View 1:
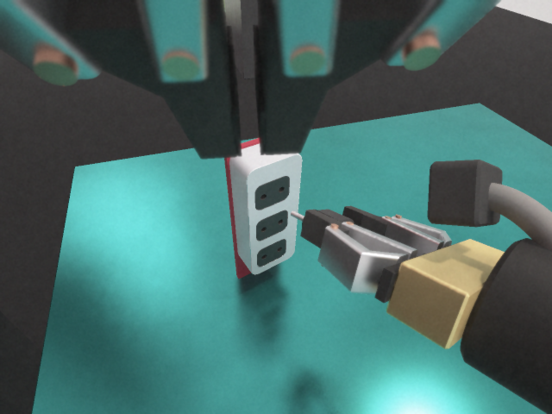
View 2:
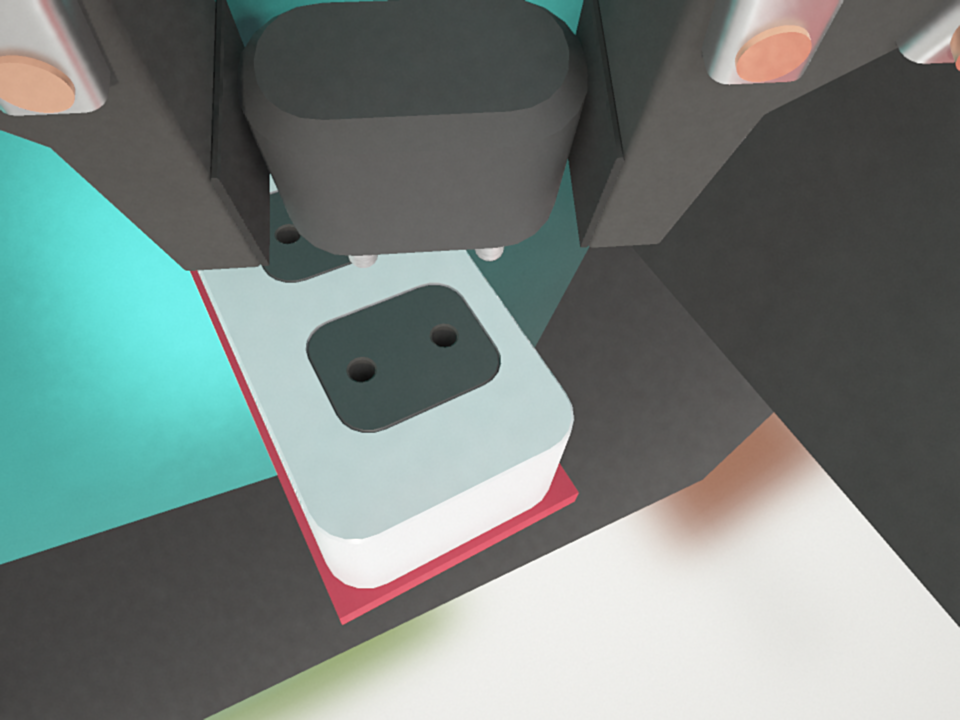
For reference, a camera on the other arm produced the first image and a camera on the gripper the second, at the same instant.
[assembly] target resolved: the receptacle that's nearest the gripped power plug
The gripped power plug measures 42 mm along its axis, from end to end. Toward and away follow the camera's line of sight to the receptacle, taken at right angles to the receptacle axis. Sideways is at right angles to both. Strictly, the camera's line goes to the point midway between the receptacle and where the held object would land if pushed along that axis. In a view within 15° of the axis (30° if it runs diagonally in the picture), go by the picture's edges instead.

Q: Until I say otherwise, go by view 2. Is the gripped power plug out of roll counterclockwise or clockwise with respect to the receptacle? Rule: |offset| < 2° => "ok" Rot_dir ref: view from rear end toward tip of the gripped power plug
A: Clockwise

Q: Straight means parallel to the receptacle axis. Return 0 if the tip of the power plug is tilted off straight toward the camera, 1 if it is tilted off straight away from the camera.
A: 1

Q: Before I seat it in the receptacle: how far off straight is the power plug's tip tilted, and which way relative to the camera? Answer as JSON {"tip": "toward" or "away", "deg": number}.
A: {"tip": "away", "deg": 16}

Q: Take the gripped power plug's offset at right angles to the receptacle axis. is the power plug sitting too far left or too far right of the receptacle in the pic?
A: too far right

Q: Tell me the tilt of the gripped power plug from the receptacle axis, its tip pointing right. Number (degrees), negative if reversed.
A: 2

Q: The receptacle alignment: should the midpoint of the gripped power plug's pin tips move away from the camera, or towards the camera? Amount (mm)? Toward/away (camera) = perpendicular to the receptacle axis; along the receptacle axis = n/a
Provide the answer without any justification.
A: 9.2 mm away

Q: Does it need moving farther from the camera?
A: Yes.
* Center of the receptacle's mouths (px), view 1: (272, 193)
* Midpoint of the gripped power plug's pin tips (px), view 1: (300, 212)
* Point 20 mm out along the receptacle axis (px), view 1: (285, 206)
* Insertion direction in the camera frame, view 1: [-0.54, -0.58, 0.61]
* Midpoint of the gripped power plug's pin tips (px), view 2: (426, 252)
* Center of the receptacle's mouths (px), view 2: (403, 352)
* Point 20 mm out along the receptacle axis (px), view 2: (401, 292)
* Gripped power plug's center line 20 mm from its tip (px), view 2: (422, 182)
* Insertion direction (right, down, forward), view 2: [-0.06, 0.54, 0.84]
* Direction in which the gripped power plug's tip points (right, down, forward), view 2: [-0.04, 0.29, 0.96]
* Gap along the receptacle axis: 41.4 mm
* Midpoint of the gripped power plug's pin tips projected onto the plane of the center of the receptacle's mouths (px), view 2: (426, 389)
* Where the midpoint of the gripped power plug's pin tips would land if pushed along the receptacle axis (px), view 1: (272, 184)

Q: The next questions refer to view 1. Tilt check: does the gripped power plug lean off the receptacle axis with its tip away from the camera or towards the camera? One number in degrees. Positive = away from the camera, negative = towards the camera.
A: 6

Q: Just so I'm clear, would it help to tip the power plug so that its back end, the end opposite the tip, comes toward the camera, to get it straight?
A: No
